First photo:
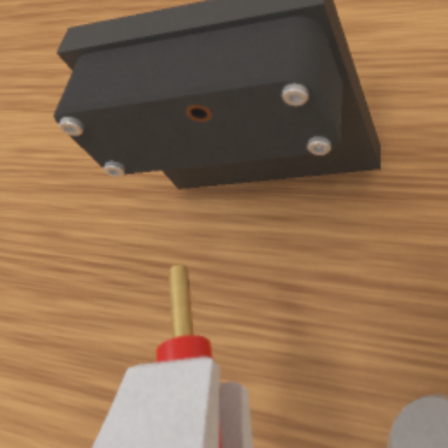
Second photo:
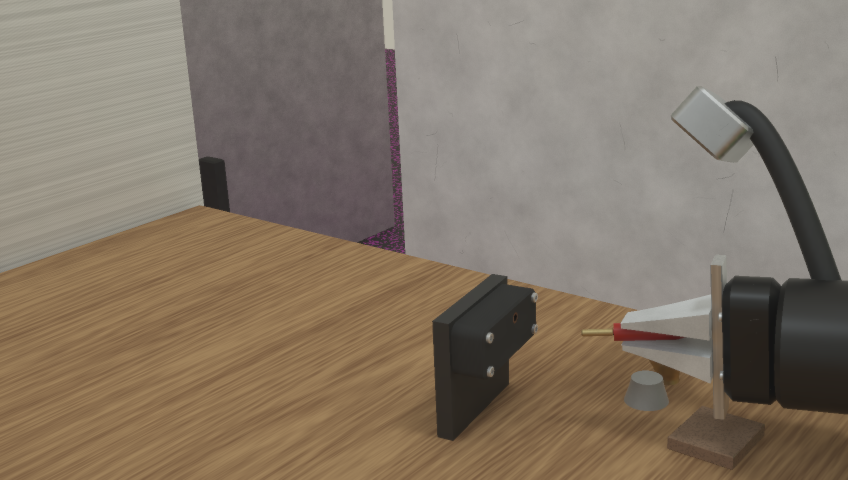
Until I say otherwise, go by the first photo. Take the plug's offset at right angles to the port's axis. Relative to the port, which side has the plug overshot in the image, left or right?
Right
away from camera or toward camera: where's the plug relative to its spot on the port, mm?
away from camera, 1.5 mm
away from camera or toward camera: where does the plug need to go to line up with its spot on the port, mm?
toward camera, 1.5 mm
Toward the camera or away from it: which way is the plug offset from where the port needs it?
Away
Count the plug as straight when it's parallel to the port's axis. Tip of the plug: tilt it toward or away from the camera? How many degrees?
Toward, 14°
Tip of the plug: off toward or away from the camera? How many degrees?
Away, 14°
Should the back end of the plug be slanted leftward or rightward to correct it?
It should be slanted leftward.
